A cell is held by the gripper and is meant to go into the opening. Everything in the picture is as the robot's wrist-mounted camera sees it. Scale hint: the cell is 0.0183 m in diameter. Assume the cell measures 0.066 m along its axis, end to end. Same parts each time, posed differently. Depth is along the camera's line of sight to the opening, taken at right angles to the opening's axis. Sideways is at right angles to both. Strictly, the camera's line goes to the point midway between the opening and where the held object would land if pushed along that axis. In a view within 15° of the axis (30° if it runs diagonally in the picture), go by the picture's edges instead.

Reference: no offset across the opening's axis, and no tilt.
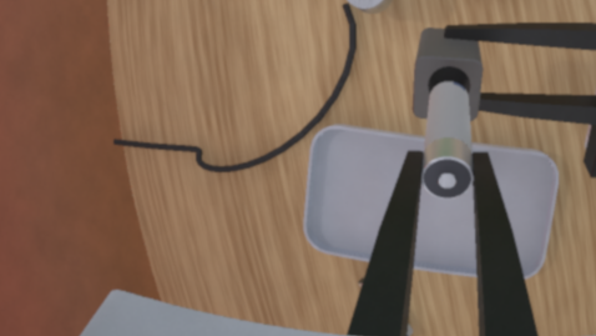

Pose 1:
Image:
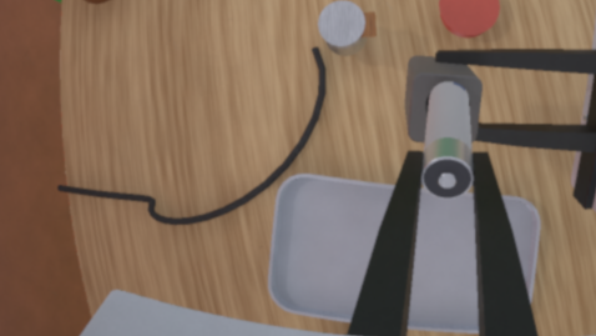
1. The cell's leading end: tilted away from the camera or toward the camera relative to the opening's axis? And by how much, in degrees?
toward, 7°
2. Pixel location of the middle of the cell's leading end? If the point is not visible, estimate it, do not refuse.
(448, 99)
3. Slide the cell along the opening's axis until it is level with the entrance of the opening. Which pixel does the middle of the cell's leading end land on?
(448, 97)
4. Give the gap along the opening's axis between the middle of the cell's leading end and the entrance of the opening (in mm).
2 mm
